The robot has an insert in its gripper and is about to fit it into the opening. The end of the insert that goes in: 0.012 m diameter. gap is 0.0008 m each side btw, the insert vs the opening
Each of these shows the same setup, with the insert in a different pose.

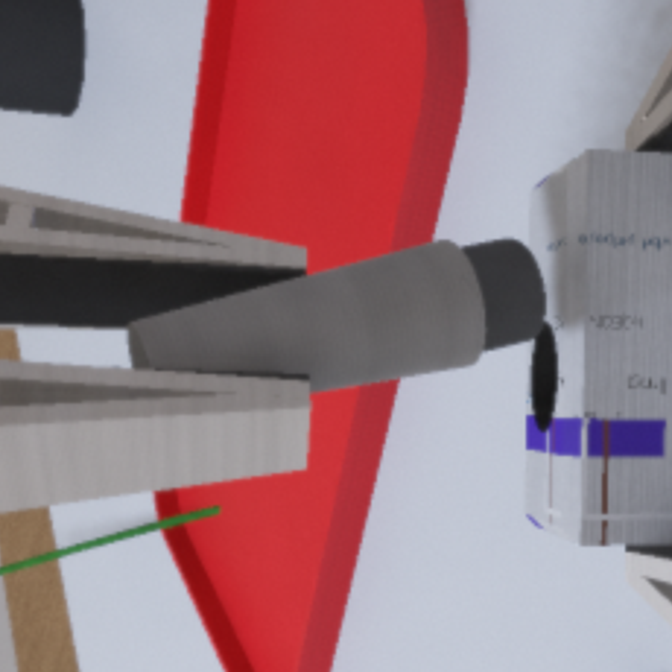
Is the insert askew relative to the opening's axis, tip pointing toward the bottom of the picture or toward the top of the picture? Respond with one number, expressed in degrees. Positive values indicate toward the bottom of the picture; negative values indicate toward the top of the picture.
-13
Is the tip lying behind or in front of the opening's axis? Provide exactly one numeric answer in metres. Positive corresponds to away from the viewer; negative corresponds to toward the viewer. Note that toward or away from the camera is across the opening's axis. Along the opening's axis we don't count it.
-0.0093
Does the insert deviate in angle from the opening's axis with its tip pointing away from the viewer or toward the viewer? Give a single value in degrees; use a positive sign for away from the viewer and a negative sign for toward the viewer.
14
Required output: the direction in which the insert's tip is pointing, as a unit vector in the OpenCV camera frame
[0.88, -0.25, 0.41]

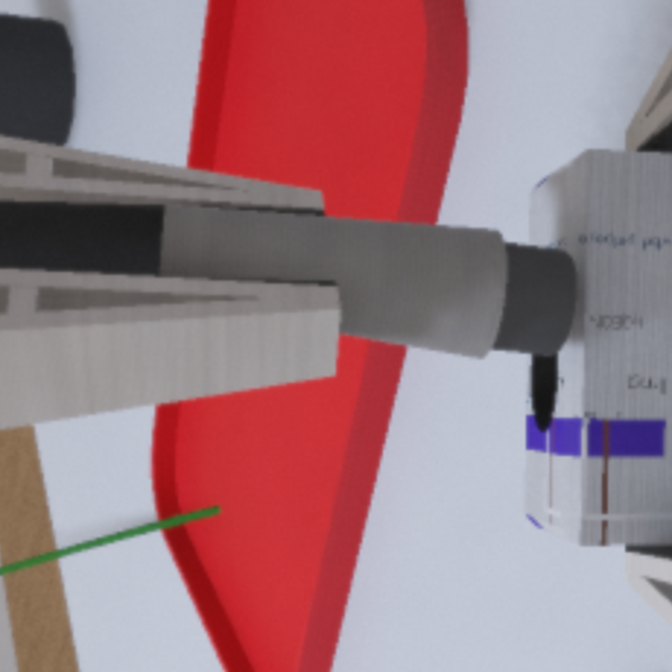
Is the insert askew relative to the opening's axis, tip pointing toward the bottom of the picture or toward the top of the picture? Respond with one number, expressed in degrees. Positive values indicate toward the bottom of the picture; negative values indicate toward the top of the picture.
5
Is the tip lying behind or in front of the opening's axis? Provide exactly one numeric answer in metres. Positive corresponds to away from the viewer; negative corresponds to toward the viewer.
-0.0120
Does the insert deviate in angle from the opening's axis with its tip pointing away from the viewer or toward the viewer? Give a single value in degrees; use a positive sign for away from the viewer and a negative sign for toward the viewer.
3
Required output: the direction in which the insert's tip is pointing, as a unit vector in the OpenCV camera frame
[0.96, 0.08, 0.27]

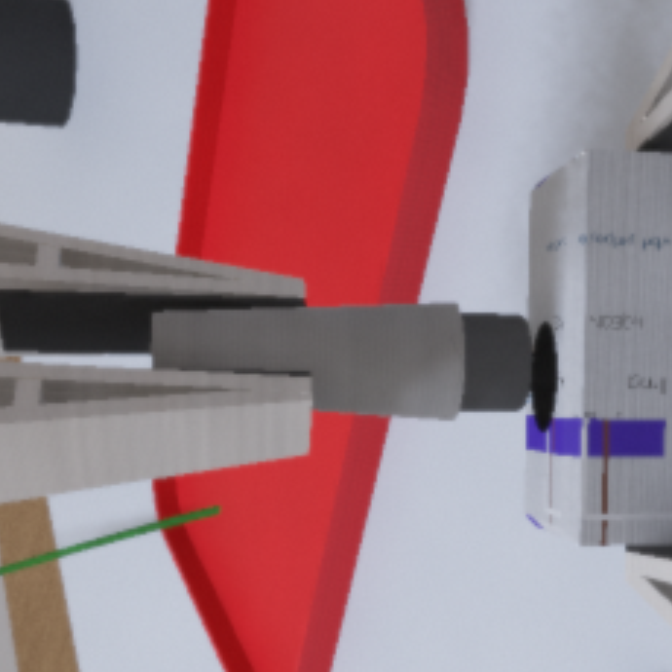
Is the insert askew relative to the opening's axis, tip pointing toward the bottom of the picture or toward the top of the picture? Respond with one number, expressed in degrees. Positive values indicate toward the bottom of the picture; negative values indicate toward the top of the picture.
0
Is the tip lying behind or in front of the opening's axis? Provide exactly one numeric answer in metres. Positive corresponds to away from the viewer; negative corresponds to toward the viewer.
-0.0001
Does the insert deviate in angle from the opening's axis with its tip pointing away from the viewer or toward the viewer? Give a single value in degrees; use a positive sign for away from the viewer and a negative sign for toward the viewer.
0
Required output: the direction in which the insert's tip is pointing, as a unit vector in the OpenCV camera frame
[0.98, 0.00, 0.21]

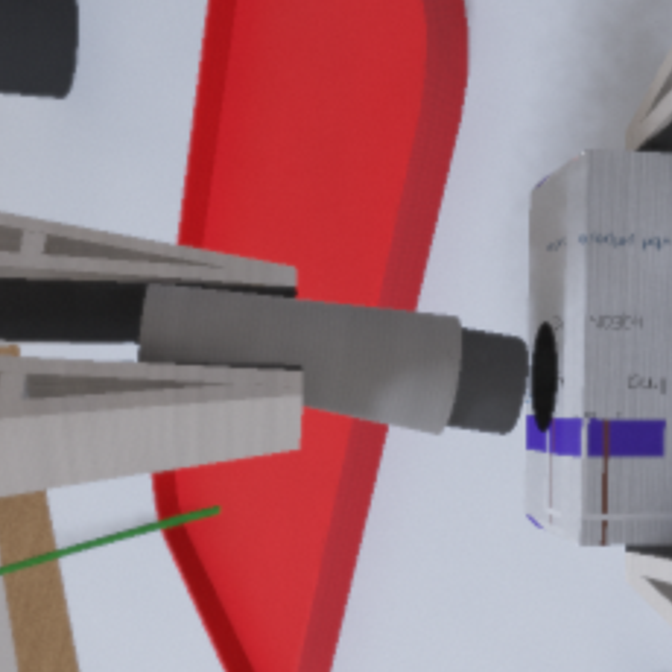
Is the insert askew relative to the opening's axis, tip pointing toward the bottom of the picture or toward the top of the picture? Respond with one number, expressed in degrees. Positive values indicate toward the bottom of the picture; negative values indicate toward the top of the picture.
8
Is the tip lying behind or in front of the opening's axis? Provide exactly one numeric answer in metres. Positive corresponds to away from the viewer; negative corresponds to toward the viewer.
-0.0027
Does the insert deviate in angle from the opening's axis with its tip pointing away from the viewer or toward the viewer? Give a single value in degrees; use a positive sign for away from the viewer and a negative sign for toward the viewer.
1
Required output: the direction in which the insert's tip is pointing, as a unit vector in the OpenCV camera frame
[0.96, 0.13, 0.23]

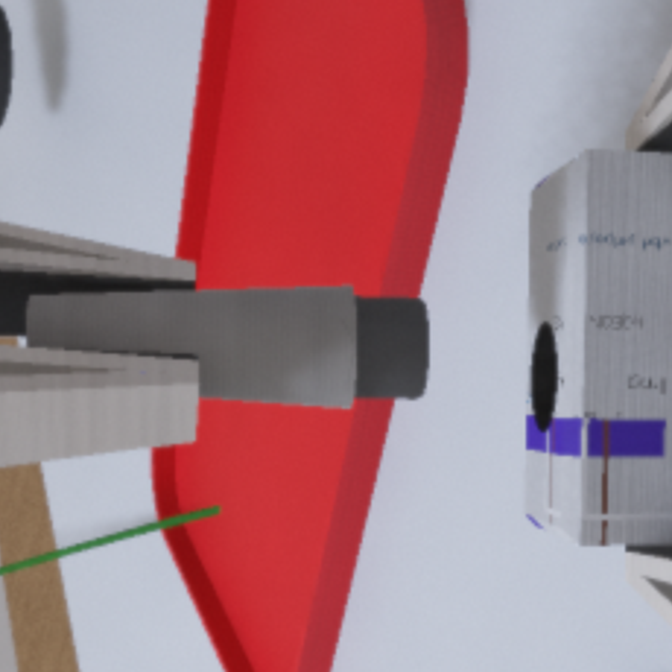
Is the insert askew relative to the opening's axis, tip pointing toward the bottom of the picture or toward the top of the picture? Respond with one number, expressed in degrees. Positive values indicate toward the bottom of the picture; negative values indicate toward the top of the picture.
0
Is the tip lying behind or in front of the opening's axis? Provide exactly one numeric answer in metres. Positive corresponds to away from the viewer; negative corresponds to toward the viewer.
-0.0029
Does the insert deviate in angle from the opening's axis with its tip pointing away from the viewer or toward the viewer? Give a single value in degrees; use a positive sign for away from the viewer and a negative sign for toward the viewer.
0
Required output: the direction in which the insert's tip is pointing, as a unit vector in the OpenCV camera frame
[0.98, 0.00, 0.21]

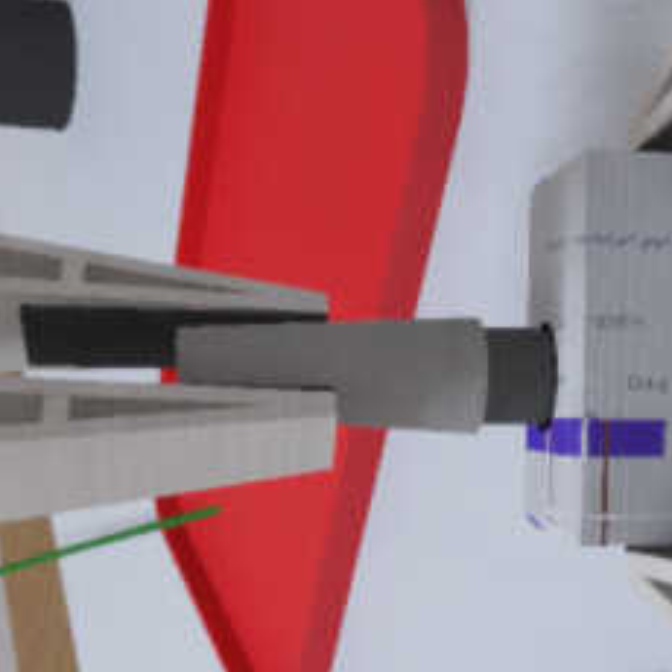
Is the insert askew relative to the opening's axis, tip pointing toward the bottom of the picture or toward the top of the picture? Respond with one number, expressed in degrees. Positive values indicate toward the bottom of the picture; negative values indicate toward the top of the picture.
0
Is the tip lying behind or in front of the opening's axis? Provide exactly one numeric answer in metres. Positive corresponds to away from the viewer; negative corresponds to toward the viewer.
0.0000
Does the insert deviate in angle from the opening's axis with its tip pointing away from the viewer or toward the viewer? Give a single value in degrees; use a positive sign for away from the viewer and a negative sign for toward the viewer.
0
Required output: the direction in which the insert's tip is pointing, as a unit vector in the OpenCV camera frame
[0.98, 0.00, 0.21]

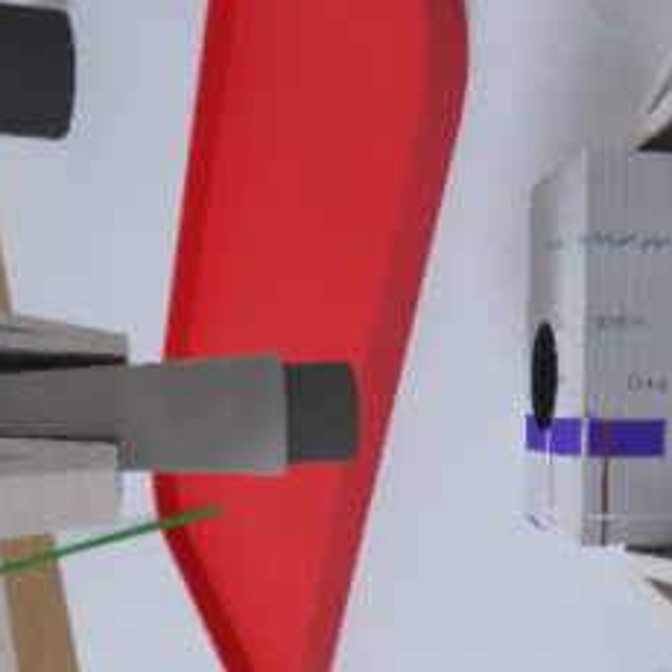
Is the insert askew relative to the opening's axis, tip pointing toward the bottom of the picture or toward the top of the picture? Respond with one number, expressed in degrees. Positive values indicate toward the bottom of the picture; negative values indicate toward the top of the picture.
-2
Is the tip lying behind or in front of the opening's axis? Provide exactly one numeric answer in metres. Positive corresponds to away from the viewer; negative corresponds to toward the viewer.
-0.0010
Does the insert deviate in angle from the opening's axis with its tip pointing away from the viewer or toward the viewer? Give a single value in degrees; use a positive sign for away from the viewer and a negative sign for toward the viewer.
3
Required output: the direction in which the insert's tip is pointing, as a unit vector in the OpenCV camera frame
[0.97, -0.05, 0.25]

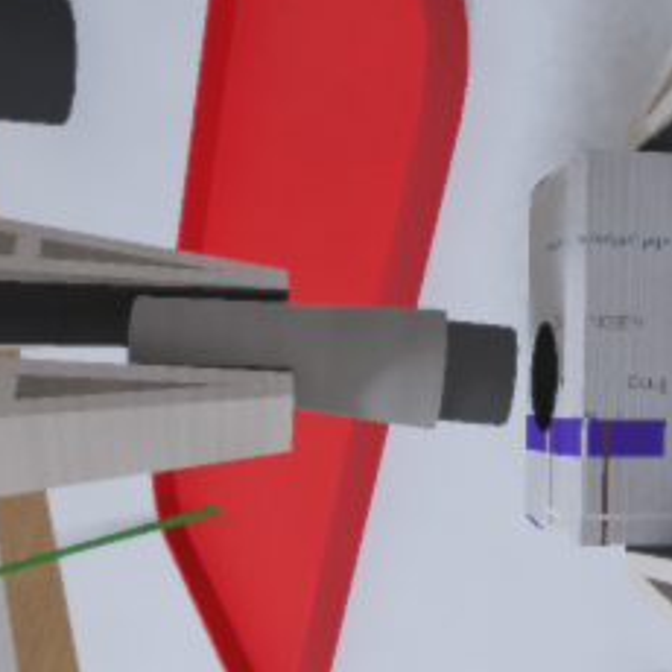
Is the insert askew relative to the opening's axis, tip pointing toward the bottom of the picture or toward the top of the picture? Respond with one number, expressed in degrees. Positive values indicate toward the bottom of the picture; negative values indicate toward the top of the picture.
4
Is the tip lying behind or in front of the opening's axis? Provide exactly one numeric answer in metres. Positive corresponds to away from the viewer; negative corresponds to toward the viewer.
-0.0039
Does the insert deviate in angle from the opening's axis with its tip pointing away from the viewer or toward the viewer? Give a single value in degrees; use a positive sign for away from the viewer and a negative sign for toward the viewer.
-5
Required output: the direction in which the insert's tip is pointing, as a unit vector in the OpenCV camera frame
[0.99, 0.08, 0.13]
